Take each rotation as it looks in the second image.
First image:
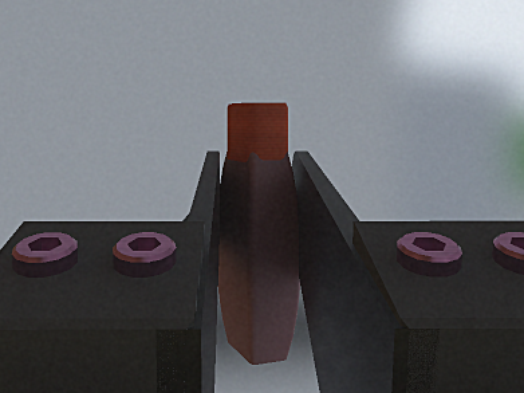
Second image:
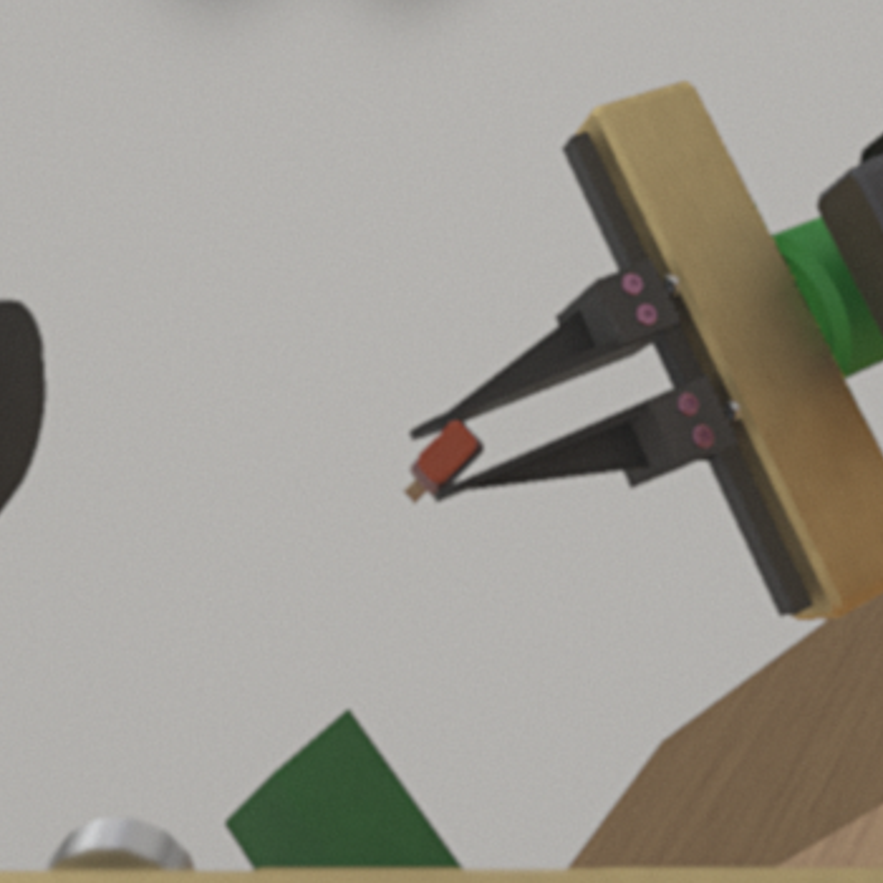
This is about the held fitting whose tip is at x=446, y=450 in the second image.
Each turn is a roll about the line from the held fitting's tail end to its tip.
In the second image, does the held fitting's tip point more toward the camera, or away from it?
Toward
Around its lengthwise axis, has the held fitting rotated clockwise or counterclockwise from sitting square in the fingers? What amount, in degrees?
Counterclockwise, 21°
